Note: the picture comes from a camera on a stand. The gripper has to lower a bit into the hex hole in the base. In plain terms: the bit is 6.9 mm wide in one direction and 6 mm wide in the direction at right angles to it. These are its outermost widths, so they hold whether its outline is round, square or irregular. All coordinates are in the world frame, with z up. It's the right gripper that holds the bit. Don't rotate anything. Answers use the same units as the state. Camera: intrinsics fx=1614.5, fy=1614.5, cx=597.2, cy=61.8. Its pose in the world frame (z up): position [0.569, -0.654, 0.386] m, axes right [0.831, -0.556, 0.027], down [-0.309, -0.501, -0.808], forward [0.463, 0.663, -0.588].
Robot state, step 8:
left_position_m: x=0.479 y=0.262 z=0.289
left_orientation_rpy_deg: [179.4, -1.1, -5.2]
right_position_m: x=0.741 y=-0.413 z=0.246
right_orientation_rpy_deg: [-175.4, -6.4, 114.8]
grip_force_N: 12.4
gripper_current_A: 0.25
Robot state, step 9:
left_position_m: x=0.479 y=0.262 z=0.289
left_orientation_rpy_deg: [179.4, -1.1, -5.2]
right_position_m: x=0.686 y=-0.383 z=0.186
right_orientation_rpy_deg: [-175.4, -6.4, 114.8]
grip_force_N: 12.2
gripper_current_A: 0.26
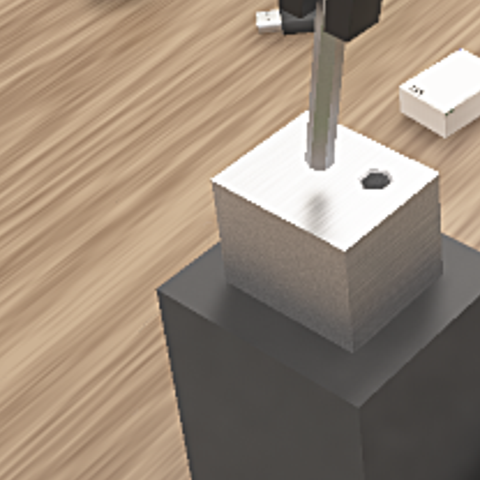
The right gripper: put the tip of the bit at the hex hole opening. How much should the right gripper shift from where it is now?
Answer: x=0.012 y=-0.005 z=-0.006
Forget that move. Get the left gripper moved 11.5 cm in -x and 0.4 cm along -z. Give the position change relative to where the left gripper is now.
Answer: x=-0.115 y=0.000 z=-0.004
